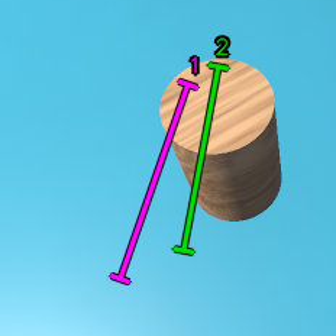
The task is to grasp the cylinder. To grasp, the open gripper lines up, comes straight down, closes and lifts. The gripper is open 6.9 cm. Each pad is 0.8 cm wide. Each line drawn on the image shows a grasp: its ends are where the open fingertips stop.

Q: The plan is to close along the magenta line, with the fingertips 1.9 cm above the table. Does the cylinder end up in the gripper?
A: No
